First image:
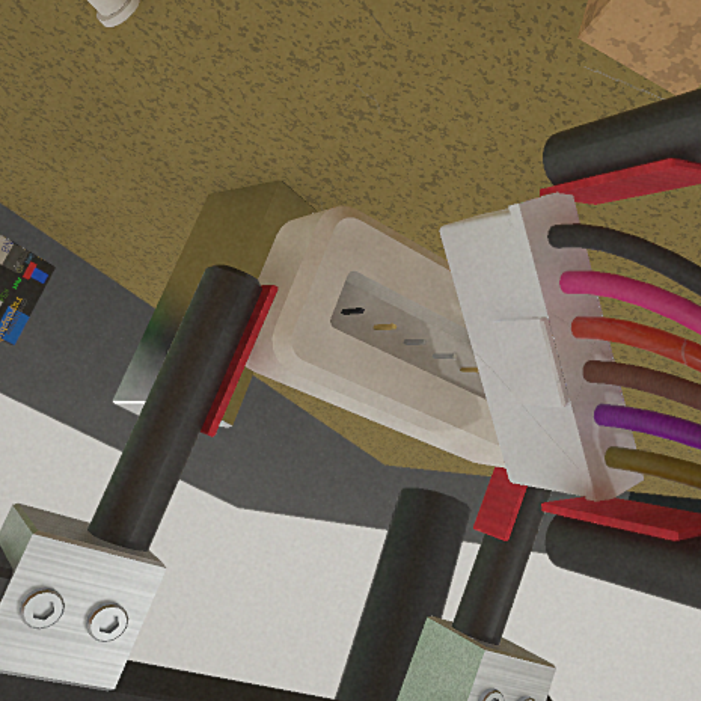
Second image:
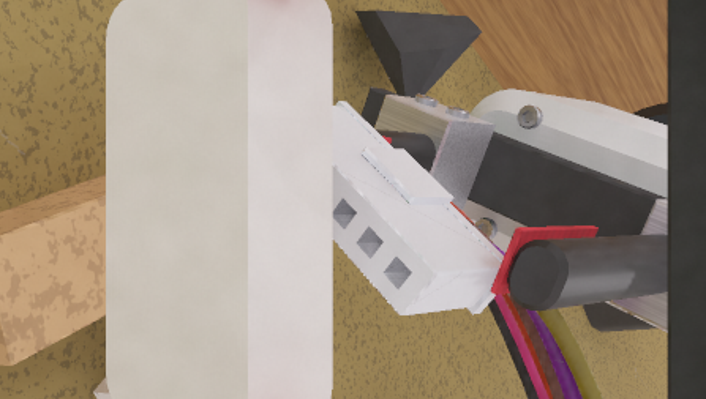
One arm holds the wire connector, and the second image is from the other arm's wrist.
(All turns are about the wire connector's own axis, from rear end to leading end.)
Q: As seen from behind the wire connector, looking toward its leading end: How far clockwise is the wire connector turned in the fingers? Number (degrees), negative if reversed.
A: -18.4

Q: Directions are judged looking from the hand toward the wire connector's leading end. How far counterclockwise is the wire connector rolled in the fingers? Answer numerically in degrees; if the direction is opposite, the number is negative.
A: 18.4
